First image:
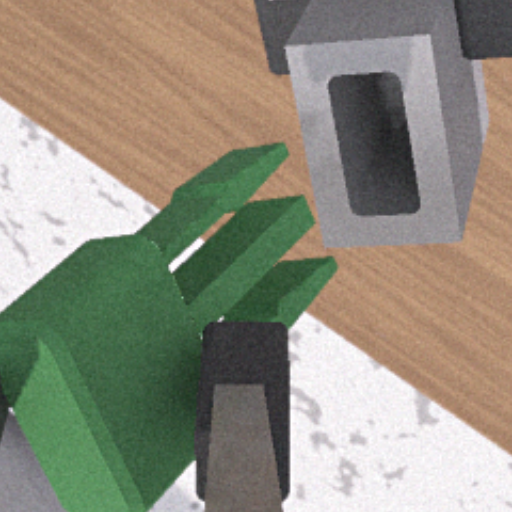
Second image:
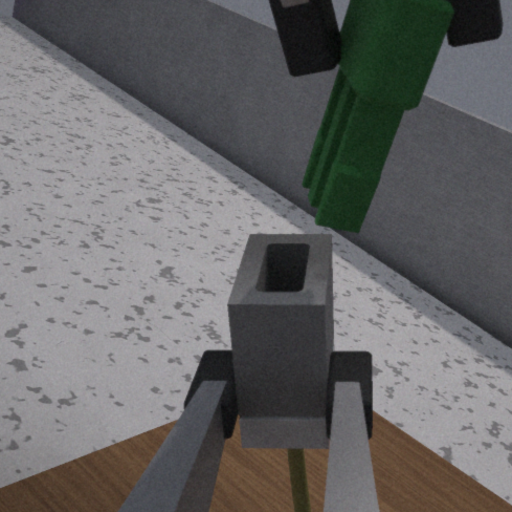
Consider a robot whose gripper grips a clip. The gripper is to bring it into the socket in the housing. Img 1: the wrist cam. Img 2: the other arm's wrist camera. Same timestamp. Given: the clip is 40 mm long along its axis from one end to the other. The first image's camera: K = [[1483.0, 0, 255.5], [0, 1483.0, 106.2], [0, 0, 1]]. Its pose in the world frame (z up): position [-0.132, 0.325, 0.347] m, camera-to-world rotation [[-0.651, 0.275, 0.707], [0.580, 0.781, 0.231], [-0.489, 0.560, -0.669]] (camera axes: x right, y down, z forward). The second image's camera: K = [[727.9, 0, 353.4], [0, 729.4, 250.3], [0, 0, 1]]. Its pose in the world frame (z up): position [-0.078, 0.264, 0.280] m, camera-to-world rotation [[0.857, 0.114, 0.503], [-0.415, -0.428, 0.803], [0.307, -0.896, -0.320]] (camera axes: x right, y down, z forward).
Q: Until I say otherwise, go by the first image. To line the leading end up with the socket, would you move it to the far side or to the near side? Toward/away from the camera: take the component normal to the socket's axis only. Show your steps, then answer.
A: The first image: leading end at [284, 209], socket at [374, 146]
The second image: leading end at [329, 207], socket at [284, 266]
Let g be the gap along the axis, d the offset away from the first image's camera, and s the offset to the right in the first image
s ≈ -6.6 mm
In the first image it looks 9.9 mm out along the axis: 0.49 g + 0.87 d + 0.04 s = 9.9
In the second image it looks 9.9 mm out along the axis: 0.87 g + 0.39 d + 0.29 s = 9.9
Solving: g = 11.2 mm, d = 5.4 mm
=> near side

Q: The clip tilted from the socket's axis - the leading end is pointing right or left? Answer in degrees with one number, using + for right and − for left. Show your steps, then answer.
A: Leading end at [284, 209]
30 mm back along its center line: [119, 367]
If it were straight, that would be at [211, 372]
The difference has a component of 88.7 px left
At about 10.82 px/mm, that's 88.7 / 10.82 = 8.2 mm
Its rear end leans asin(8.2 / 30) = 16° that way, so its leading end points right
=> +16

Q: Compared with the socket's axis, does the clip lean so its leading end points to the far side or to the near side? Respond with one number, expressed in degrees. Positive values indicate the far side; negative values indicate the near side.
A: -10

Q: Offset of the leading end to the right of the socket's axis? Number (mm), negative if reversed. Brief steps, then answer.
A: Leading end at [284, 209], socket at [374, 146]
Gap along the axis ≈ 11.1 mm
Pushed straight in, it lands at [305, 162]
Its miss has a component of 58.1 px left
Scale that way ≈ 8.8 px/mm
Offset = 58.1 / 8.8 = 6.6 mm
=> -6.6

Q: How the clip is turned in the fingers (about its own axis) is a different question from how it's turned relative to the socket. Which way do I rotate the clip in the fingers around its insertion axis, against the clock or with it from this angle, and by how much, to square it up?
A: With the clock, 27°

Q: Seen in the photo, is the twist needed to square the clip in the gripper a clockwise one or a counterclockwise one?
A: It's a clockwise twist.

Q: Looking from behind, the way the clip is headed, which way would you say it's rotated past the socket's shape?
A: Counterclockwise.

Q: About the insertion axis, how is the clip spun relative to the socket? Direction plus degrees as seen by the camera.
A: CCW 14°

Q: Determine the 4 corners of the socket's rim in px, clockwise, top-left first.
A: [325, 76], [399, 70], [422, 213], [351, 217]

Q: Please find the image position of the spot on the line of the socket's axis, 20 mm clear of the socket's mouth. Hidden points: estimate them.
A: [341, 236]

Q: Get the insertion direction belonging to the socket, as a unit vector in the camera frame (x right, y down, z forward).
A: [0.24, -0.43, 0.87]

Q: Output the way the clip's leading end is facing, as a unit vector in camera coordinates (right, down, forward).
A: [0.53, -0.44, 0.73]

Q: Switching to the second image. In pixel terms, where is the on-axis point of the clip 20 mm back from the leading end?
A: [365, 101]

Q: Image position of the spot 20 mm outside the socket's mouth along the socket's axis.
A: [278, 163]

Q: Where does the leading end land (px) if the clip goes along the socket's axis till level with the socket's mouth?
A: [330, 262]

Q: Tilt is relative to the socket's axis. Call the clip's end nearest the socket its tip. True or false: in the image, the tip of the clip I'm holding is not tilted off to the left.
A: False

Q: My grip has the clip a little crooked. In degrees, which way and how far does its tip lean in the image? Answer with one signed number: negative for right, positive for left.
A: 19°
